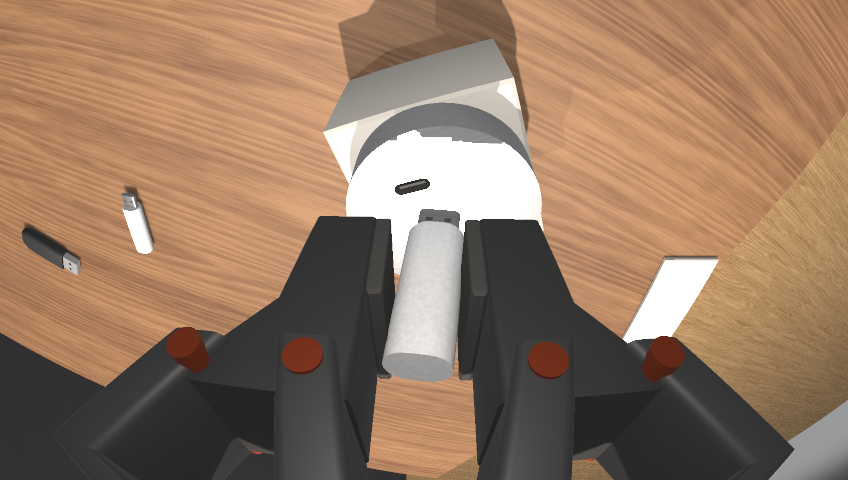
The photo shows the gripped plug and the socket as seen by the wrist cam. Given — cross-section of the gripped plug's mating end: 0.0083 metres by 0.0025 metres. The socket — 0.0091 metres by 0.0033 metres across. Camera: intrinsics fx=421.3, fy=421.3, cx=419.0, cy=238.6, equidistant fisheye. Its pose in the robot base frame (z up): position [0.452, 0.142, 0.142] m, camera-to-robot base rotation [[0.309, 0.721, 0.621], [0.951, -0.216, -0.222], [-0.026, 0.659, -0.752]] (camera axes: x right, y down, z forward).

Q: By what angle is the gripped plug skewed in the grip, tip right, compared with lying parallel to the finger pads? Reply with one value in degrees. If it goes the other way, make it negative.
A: 6

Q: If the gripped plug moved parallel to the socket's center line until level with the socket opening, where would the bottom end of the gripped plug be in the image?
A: [439, 168]

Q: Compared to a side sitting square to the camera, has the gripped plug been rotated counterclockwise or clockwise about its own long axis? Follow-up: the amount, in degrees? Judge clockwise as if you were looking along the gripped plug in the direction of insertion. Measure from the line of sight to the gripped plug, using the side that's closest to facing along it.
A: counterclockwise, 4 deg

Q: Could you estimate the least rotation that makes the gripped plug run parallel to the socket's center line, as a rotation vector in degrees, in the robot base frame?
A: [-6, 0, 0]

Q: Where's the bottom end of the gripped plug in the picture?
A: [439, 213]

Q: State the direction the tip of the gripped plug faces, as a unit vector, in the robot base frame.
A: [0.00, 0.10, -0.99]

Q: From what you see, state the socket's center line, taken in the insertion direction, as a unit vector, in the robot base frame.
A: [0.00, 0.00, -1.00]

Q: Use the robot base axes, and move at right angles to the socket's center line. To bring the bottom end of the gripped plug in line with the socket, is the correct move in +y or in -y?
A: -y

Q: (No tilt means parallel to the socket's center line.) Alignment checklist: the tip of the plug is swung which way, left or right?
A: right

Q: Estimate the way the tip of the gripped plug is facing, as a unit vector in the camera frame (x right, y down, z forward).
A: [0.13, -0.68, 0.73]

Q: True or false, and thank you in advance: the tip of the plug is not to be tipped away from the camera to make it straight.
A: False

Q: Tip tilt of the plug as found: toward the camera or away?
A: As found, the tip is tilted 2° toward the camera.

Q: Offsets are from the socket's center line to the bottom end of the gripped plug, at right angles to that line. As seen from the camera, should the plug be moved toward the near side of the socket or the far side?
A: far

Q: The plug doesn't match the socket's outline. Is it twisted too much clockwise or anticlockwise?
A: clockwise

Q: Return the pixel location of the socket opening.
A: [412, 186]
